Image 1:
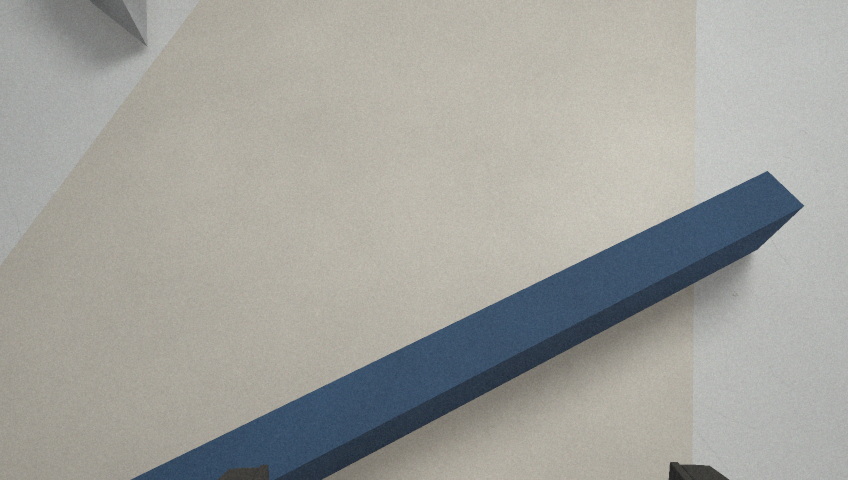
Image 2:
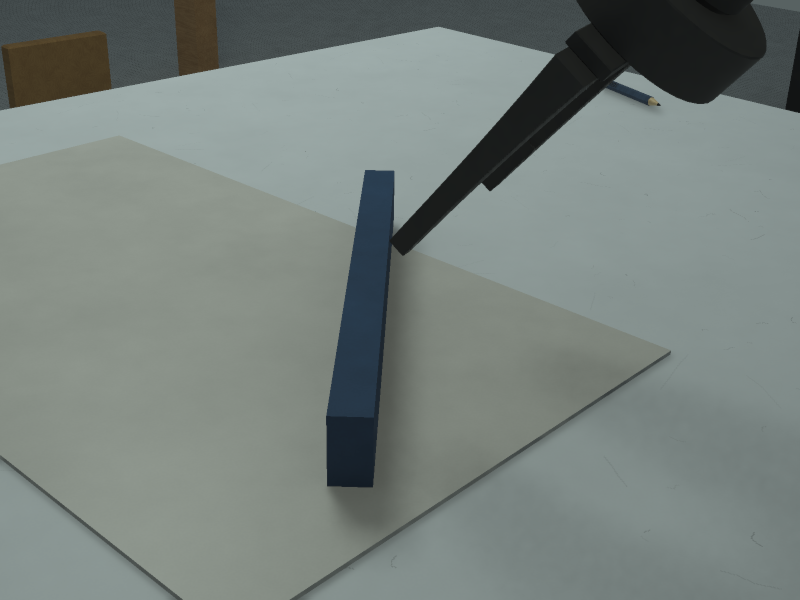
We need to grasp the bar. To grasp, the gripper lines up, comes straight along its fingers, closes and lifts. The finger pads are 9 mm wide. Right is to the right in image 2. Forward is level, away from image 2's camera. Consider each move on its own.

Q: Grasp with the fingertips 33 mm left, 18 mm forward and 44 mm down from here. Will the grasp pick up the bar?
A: No.

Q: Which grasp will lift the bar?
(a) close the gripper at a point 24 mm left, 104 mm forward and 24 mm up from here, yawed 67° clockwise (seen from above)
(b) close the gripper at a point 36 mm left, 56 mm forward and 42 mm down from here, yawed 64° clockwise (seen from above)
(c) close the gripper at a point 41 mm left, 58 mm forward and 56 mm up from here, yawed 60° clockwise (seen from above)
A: (b)

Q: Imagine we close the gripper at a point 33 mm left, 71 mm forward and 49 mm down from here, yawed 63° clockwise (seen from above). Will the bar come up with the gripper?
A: Yes

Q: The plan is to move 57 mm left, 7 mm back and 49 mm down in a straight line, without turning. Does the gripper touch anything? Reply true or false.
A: true

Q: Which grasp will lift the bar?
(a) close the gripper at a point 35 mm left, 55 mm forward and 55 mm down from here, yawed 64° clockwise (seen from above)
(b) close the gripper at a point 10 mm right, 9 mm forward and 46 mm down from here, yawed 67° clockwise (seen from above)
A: (a)

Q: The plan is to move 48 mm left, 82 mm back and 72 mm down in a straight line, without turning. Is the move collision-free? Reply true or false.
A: false
